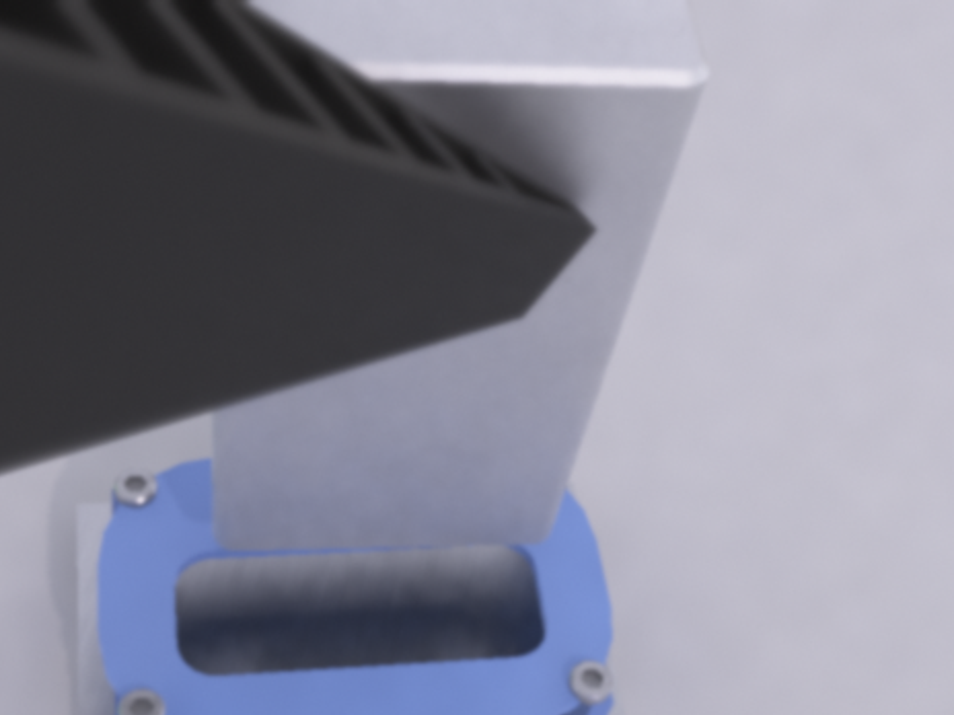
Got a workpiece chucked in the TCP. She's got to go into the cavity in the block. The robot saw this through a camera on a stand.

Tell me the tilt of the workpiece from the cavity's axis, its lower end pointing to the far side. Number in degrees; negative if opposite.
1
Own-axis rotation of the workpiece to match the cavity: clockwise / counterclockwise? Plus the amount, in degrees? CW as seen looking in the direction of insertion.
2° counterclockwise
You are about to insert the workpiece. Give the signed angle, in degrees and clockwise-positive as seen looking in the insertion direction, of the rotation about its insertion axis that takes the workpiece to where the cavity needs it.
-2°
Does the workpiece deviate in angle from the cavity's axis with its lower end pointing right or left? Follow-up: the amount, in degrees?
0°
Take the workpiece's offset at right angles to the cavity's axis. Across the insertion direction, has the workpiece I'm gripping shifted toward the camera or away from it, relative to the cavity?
It has shifted away from the camera.
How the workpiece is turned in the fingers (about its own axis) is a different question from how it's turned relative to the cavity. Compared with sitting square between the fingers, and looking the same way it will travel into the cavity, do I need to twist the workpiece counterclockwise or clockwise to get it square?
counterclockwise
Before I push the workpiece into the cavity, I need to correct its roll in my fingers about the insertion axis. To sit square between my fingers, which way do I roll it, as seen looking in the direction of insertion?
Counterclockwise
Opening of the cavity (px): (361, 603)
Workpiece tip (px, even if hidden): (381, 506)
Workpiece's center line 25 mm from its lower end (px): (399, 397)
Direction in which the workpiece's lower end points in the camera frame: [-0.11, 0.55, 0.83]
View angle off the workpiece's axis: 33°
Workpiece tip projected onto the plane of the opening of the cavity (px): (376, 542)
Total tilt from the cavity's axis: 1°
